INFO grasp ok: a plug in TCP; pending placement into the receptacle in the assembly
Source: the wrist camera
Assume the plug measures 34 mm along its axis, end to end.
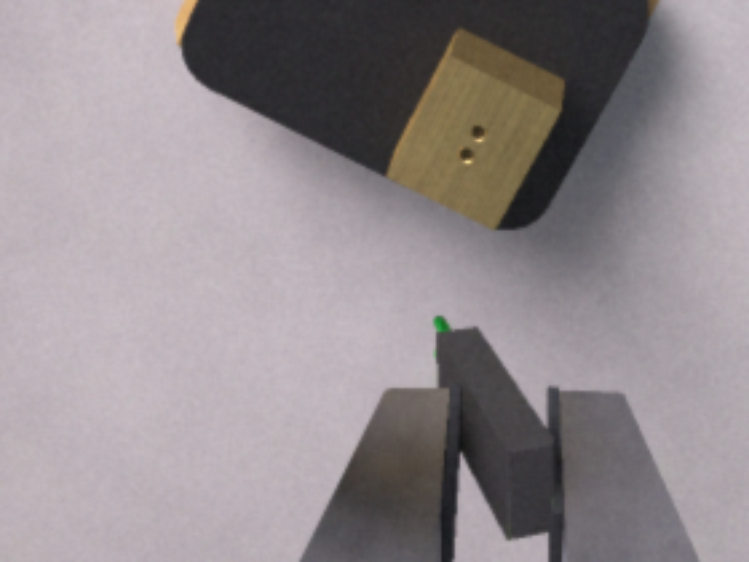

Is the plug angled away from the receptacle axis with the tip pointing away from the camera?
yes

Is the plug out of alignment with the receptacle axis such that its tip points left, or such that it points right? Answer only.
left

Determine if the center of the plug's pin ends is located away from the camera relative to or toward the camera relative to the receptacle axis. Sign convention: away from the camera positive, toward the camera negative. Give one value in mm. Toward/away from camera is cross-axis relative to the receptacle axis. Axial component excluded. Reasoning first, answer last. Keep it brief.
Tip at x=439, y=337, receptacle at x=472, y=144
Gap along the axis ≈ 26.6 mm
Pushed straight in, it lands at x=469, y=210
Its miss has a component of 64.1 px away from the camera
Scale that way ≈ 7.01 px/mm
Offset = 64.1 / 7.01 = 9.1 mm
Final answer: 9.1

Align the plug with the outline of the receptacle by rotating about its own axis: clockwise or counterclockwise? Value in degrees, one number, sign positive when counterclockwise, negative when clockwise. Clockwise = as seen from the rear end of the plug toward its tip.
-26

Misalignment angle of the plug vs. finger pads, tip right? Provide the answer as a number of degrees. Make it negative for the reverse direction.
-17
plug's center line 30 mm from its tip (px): x=517, y=467
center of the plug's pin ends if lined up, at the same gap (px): x=441, y=262
